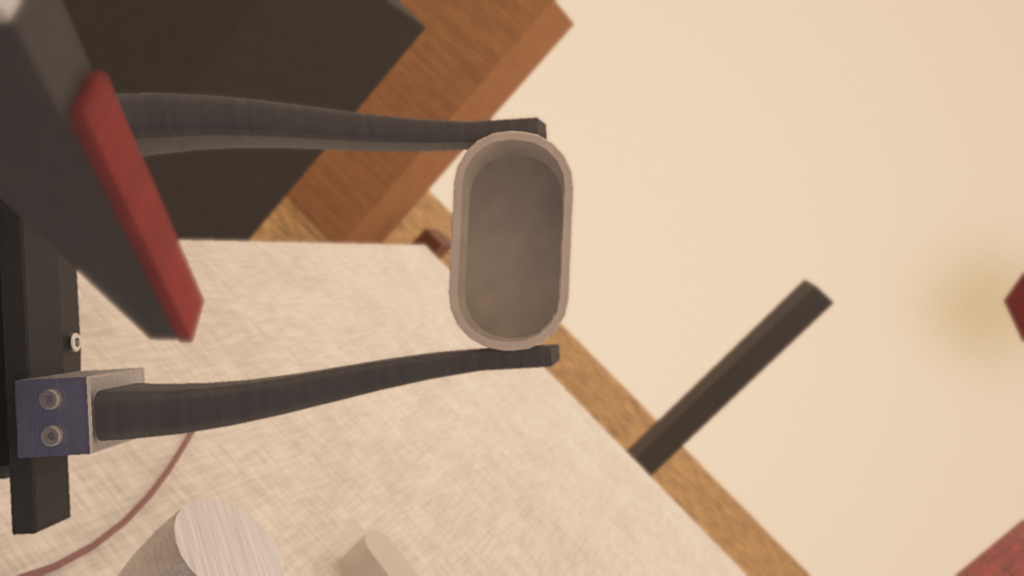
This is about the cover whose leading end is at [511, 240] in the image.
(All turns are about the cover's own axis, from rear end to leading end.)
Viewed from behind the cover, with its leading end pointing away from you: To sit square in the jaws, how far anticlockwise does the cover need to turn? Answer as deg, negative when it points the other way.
-6
